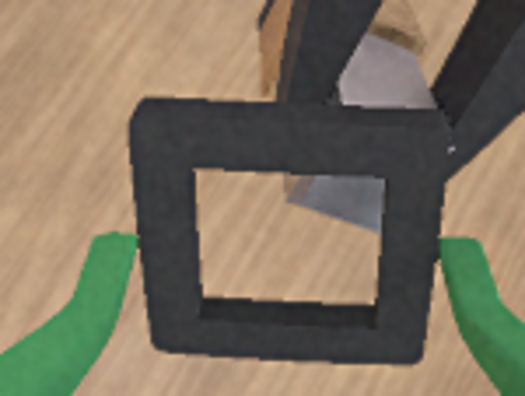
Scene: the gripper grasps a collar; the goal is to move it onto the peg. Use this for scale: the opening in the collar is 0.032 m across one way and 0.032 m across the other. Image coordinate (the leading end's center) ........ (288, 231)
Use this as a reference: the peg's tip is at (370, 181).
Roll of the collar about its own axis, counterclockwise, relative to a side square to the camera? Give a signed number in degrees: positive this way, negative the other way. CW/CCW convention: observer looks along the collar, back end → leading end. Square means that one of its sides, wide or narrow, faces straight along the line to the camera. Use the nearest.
5
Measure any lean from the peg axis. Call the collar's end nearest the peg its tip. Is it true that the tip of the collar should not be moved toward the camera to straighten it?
No
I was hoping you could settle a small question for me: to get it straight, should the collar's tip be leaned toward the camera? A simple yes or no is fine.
Yes
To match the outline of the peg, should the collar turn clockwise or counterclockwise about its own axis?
clockwise
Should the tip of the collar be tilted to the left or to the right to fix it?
The tip should be tilted to the left.
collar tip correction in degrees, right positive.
-6
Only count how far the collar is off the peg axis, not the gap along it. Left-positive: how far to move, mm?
-16.1 mm
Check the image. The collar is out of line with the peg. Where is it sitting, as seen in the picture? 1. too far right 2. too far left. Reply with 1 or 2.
2
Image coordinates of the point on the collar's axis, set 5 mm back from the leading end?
(287, 248)
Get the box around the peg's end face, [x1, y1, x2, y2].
[299, 121, 442, 235]
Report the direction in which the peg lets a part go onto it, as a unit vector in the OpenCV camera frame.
[-0.12, -0.43, 0.89]
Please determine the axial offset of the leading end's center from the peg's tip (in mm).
13.3
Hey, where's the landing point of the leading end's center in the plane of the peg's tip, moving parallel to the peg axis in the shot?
(285, 187)
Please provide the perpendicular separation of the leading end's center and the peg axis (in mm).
16.2
